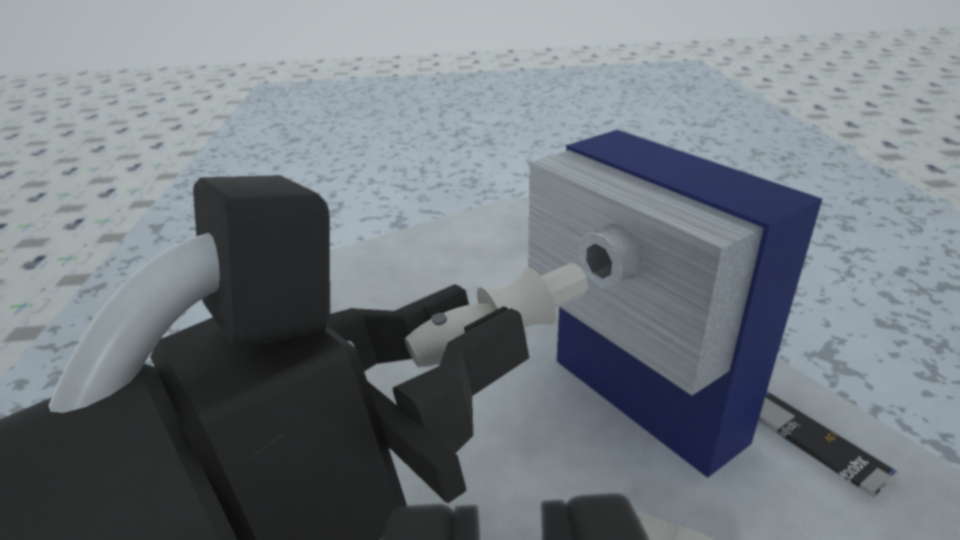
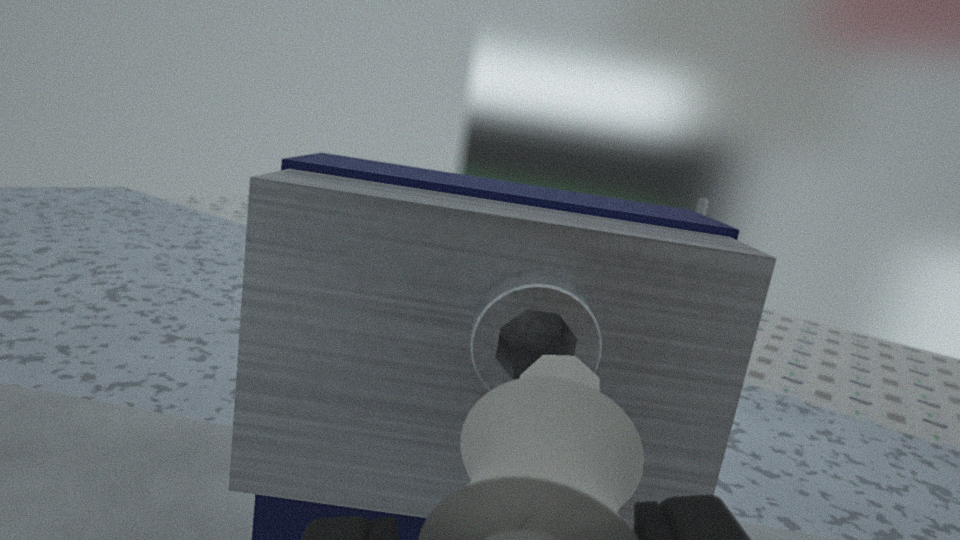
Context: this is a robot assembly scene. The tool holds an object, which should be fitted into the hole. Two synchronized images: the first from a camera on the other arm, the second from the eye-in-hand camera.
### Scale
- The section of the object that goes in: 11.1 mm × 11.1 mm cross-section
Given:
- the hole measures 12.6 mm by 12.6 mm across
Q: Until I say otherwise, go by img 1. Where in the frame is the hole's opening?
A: (598, 261)
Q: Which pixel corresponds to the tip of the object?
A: (579, 277)
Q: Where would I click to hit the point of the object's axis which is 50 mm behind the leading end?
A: (449, 336)
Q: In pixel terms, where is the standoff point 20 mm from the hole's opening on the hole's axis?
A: (556, 280)
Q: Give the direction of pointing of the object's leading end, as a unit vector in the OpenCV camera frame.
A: [0.89, -0.37, 0.28]
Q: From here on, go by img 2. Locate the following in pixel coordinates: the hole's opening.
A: (536, 348)
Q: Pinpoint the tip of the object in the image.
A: (560, 385)
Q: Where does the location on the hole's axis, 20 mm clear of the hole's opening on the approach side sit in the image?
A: (547, 401)
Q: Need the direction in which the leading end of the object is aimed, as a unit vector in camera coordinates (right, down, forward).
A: [0.19, -0.33, 0.92]
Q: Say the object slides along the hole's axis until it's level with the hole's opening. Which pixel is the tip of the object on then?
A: (552, 356)
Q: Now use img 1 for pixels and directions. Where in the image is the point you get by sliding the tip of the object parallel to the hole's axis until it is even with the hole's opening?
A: (604, 266)
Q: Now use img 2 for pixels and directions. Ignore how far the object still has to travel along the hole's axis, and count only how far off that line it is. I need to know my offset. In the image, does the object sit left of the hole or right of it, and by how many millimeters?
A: Right of it, 2.2 mm
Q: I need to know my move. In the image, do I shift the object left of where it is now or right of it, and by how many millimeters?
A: Left of it, 2.2 mm
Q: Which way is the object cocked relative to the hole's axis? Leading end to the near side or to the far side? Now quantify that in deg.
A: Near side, 4 deg
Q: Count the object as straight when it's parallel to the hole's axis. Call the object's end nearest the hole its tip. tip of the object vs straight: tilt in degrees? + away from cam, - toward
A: -4°
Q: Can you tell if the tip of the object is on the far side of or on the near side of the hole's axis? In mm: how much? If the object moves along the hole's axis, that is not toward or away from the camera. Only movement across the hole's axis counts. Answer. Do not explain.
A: Far side, 2.0 mm
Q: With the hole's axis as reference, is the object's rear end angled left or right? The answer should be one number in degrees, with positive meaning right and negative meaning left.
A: -12
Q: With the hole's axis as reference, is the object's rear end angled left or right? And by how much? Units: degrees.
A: Left, 12 deg
